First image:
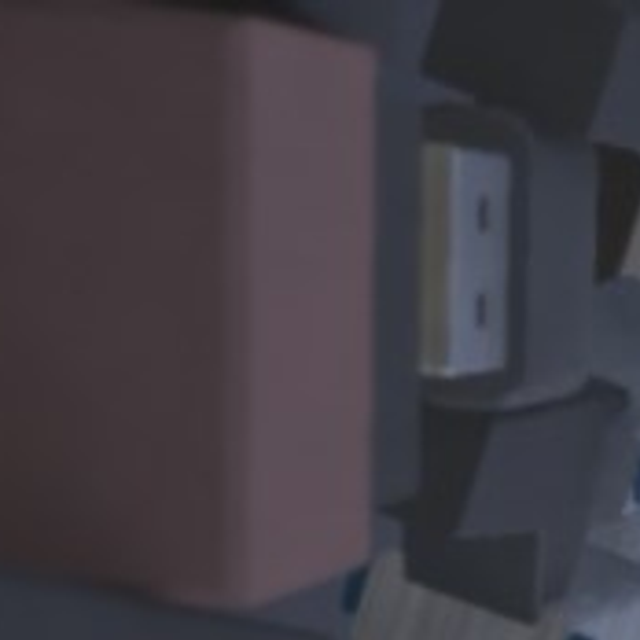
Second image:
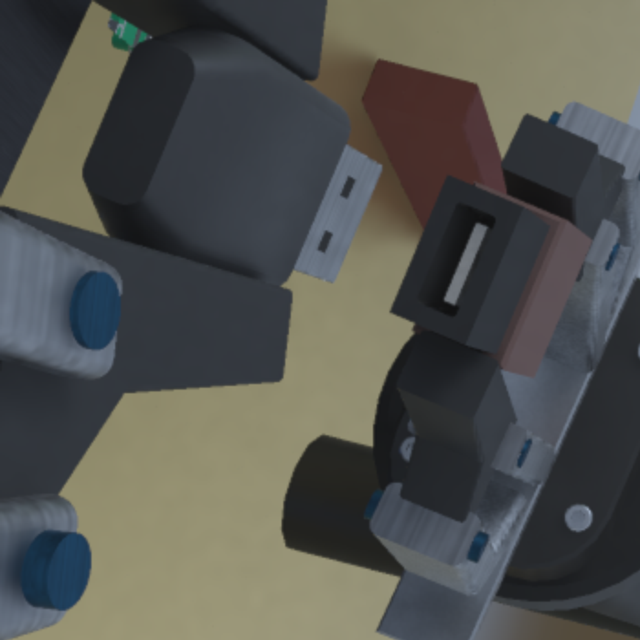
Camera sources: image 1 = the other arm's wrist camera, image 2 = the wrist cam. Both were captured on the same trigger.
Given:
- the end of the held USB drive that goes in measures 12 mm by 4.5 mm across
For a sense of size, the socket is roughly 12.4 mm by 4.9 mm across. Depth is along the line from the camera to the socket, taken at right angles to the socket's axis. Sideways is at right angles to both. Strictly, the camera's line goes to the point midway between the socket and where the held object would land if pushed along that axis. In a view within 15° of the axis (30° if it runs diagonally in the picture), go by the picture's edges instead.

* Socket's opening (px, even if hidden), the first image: (307, 290)
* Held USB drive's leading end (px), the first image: (412, 257)
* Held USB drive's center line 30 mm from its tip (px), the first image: (536, 258)
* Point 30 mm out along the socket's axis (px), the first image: (472, 284)
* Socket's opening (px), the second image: (456, 259)
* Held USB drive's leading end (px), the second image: (337, 216)
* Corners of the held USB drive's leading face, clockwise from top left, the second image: (341, 148), (384, 166), (334, 284), (291, 265)
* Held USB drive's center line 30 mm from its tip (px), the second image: (179, 141)
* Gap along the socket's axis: 27.9 mm
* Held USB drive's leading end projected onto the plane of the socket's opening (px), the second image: (431, 259)
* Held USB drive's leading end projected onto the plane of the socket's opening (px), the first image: (245, 258)
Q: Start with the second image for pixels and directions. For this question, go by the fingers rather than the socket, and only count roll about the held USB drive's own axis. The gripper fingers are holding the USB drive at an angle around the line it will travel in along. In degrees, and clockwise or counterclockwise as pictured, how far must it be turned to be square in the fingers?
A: 16.3 degrees, counterclockwise
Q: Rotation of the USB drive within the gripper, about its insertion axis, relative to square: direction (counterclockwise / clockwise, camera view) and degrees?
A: clockwise, 16.3°
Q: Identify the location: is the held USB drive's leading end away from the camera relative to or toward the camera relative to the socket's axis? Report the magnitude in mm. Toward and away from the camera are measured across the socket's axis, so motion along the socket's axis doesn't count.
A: Away, 2.5 mm
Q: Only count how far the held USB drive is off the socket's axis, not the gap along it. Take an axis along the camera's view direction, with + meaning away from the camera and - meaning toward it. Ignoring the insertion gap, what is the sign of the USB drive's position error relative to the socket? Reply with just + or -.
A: +
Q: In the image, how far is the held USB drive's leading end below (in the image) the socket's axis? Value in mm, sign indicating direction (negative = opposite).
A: +1.2
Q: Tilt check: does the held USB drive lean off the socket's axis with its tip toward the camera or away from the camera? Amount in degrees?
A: 0.0°
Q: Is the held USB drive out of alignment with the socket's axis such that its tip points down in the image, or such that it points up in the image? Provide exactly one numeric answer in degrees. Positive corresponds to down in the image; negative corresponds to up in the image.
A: +0.2
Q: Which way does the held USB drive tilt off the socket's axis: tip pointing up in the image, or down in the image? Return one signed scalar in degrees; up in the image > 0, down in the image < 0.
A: -0.2
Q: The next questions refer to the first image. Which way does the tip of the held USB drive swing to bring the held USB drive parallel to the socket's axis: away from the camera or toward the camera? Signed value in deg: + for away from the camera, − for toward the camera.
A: 0.0
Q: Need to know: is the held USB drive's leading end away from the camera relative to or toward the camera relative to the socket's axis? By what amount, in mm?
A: Away, 2.4 mm
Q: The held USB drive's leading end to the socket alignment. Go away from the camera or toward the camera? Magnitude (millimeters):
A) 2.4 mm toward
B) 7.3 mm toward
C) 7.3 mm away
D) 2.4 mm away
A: A
